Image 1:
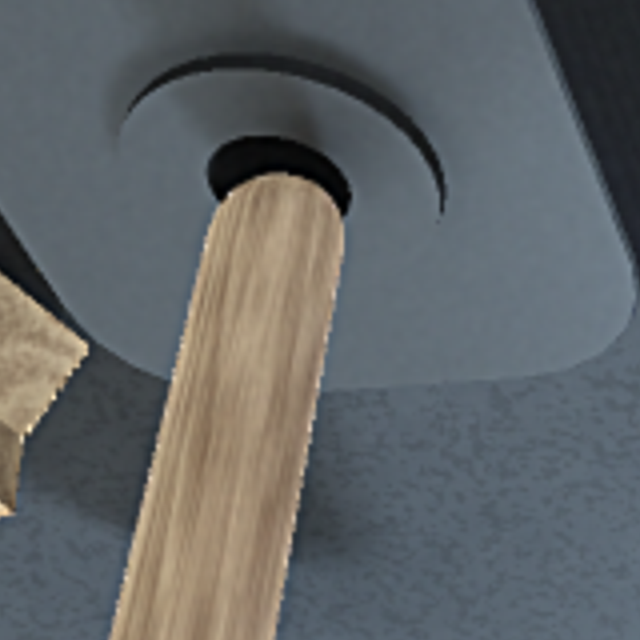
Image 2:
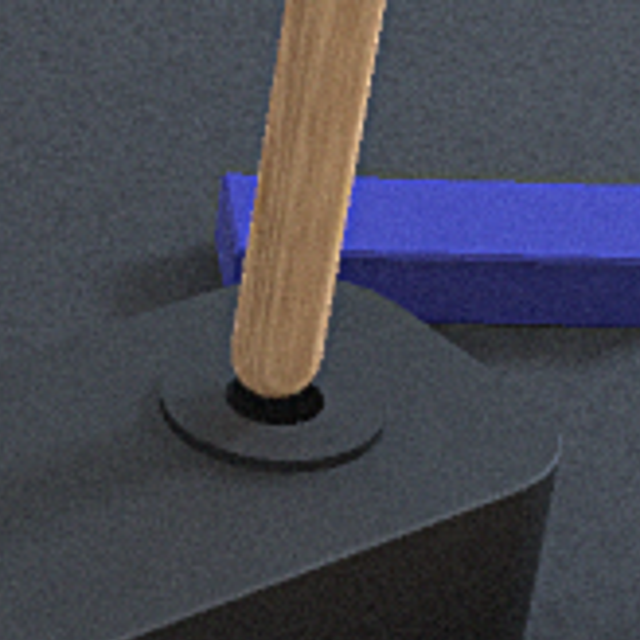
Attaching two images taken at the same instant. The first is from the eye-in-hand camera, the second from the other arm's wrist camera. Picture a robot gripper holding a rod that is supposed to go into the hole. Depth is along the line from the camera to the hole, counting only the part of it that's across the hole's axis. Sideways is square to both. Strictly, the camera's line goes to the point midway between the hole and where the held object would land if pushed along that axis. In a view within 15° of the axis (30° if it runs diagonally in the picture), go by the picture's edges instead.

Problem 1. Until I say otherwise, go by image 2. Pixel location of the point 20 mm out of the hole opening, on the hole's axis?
(297,204)
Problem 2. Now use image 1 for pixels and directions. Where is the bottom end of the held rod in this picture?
(287,187)
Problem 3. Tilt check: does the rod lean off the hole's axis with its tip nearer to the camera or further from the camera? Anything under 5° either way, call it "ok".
ok
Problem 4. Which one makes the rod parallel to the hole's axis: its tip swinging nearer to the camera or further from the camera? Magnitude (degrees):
Further, 4°
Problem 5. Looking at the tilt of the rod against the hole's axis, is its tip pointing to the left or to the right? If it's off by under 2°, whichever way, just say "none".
Left
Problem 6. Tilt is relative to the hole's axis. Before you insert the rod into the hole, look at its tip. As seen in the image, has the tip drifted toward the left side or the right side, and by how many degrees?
The left side, 7 degrees
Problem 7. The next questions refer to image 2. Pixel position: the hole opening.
(274,397)
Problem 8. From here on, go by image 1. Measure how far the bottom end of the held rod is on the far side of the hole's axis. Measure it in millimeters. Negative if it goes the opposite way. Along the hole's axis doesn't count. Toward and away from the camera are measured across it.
0
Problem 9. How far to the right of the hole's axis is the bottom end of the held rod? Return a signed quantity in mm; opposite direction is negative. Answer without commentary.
1
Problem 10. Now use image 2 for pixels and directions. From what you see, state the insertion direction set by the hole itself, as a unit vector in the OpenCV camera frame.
[-0.06, 0.74, 0.67]
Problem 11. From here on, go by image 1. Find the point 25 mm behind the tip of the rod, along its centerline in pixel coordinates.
(209,559)
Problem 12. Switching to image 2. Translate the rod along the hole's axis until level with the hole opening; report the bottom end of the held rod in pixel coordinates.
(269,394)
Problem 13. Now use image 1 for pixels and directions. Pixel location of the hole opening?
(279,186)
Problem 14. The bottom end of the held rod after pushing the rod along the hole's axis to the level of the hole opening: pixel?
(288,184)
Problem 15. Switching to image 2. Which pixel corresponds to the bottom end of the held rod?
(269,392)
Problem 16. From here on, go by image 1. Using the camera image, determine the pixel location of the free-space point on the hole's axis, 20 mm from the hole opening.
(177,451)
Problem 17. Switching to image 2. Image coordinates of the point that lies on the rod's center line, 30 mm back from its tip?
(322,78)
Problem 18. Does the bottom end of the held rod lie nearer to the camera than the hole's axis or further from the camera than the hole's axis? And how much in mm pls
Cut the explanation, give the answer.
0 mm
